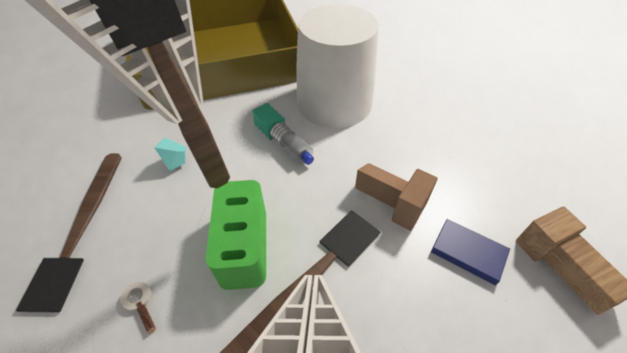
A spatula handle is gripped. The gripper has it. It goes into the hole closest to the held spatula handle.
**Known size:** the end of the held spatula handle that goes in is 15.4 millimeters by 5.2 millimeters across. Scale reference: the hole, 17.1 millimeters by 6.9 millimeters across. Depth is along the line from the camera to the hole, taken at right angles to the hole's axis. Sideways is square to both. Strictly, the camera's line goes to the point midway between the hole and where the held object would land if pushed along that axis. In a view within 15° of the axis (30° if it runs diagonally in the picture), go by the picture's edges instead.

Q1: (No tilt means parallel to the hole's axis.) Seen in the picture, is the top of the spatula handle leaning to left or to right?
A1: left

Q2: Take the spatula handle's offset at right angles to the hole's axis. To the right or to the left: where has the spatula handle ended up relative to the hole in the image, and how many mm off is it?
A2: To the left, 6.3 mm

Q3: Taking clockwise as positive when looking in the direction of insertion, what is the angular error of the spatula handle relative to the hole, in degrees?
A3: -29°

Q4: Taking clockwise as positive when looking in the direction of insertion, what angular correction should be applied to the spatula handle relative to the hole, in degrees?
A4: 29°

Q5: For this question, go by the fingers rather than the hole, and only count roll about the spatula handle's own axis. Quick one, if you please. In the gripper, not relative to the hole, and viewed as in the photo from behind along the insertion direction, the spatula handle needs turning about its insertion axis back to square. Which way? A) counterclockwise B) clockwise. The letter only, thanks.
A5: A
